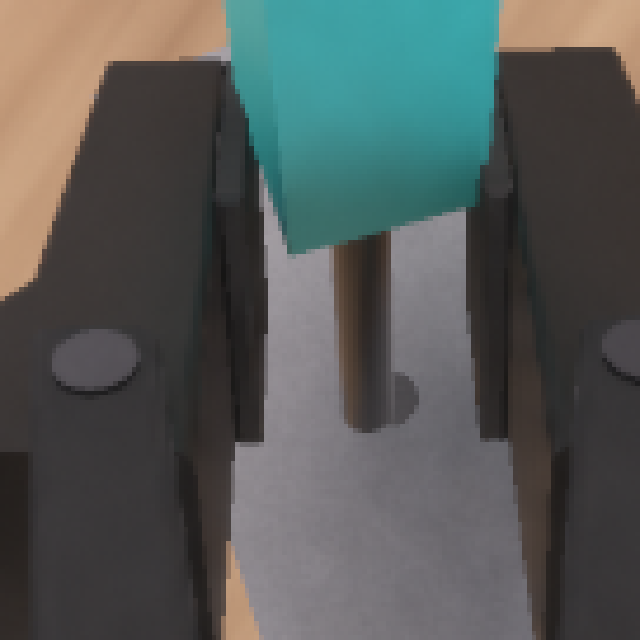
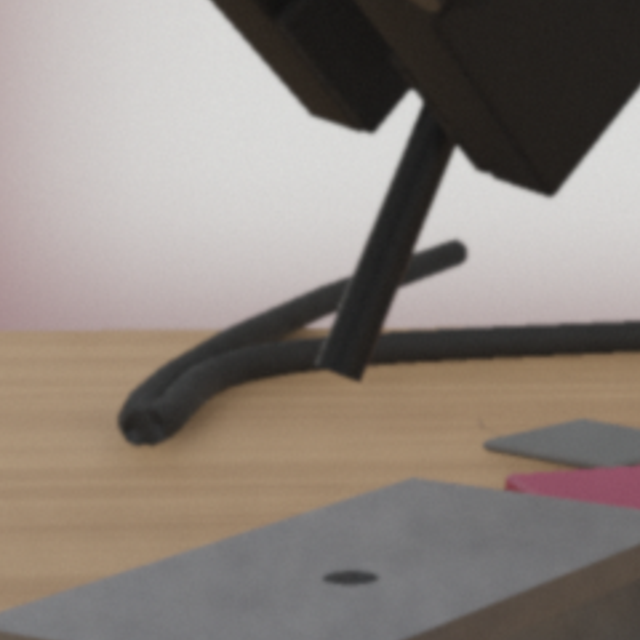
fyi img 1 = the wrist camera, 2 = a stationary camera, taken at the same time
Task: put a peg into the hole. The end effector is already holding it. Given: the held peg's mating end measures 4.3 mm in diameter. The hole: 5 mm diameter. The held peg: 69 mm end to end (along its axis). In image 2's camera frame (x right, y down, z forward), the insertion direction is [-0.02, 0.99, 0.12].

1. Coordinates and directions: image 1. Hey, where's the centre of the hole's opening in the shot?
[391, 398]
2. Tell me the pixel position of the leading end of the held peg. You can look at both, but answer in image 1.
[366, 408]
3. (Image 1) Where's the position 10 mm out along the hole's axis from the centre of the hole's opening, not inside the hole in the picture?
[377, 393]
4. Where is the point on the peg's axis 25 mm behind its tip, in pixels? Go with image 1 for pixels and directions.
[361, 259]
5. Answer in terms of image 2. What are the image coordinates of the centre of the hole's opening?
[351, 577]
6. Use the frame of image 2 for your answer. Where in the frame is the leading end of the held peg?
[337, 374]
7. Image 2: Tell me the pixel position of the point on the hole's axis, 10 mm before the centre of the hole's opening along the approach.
[351, 467]
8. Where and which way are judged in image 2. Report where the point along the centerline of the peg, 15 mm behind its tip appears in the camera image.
[402, 215]
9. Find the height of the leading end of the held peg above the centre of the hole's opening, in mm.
19 mm
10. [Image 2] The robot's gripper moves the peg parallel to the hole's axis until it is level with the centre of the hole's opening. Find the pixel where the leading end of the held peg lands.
[337, 581]
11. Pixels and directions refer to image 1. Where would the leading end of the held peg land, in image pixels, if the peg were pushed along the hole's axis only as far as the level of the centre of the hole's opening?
[392, 416]
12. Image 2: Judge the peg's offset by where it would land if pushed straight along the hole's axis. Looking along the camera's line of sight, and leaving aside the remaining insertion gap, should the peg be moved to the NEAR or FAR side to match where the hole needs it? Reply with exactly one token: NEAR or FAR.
FAR
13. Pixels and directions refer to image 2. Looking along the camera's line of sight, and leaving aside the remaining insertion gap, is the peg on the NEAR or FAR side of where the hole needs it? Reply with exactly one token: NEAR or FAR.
NEAR
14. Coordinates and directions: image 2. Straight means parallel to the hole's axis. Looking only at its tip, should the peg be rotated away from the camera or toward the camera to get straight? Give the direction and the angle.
Away from the camera, 9°
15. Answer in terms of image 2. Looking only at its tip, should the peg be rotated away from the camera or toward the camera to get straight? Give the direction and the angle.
Away from the camera, 9°
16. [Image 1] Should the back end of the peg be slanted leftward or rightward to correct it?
It should be slanted leftward.
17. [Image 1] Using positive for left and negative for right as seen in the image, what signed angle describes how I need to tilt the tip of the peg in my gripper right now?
-6°
